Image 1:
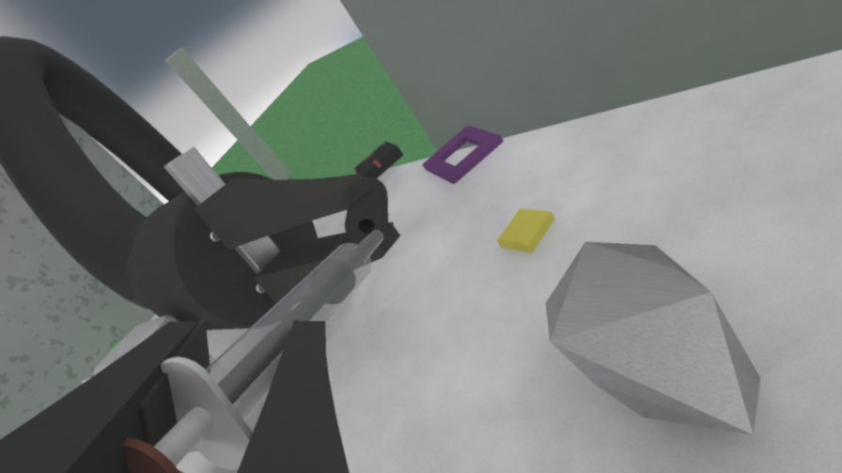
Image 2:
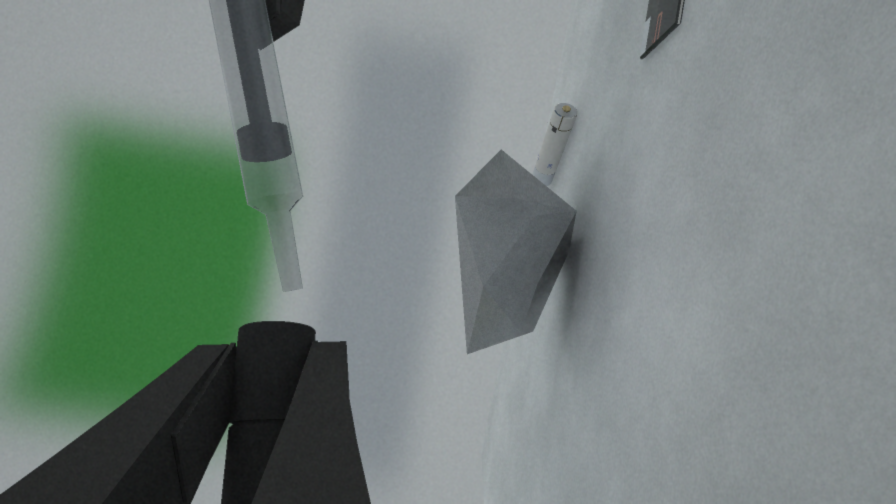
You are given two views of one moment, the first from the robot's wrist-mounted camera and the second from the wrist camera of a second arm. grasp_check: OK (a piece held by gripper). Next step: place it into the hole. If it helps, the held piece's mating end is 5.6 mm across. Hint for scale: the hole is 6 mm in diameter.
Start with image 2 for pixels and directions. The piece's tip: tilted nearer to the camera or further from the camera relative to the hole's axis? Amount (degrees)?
further, 15 deg
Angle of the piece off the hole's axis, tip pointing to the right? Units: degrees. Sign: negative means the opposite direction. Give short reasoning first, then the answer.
Tip at x=293, y=290
50 mm back along its center line: x=252, y=80
If it were straight, that would be at x=305, y=107
The difference has a component of 52.5 px to the left
At about 4.25 px/mm, that's 52.5 / 4.25 = 12.4 mm
Its tail end leans asin(12.4 / 50) = 14° that way, so its tip points to the right
Answer: 14
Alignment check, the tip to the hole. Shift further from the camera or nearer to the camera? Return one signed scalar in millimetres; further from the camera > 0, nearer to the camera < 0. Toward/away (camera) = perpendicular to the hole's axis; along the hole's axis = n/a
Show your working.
Image 2: tip at x=293, y=290, hole at x=277, y=329
Image 1: tip at x=377, y=235, hole at x=366, y=226
Let g be the gap along the axis, d the offset away from image 2's camera, and s the offset to the right in image 2
s ≈ 2.6 mm
In image 2 it looks 9.0 mm out along the axis: 0.97 g - 0.22 d = 9.0
In image 1 it looks 2.9 mm out along the axis: 0.37 g - 0.73 d + 0.58 s = 2.9
Solving: g = 10.0 mm, d = 3.2 mm
Answer: -3.2
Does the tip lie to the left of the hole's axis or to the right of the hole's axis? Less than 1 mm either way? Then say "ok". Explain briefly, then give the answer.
Tip at x=293, y=290, hole at x=277, y=329
Gap along the axis ≈ 9.9 mm
Pushed straight in, it lands at x=290, y=332
Its miss has a component of 12.5 px to the right
Scale that way ≈ 4.74 px/mm
Offset = 12.5 / 4.74 = 2.6 mm
Answer: right
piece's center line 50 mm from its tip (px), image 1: x=307, y=308
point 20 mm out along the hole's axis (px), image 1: x=364, y=249
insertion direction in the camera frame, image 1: [-0.07, -0.39, 0.92]
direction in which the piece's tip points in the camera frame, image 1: [0.28, -0.37, 0.88]
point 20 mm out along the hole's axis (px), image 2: x=284, y=243
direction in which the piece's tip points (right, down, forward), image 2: [0.20, 0.98, -0.04]
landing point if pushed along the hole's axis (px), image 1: x=377, y=225
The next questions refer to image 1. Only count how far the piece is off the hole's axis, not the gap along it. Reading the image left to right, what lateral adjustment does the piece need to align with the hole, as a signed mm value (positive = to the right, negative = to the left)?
-4.0 mm
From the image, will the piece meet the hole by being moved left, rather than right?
Yes
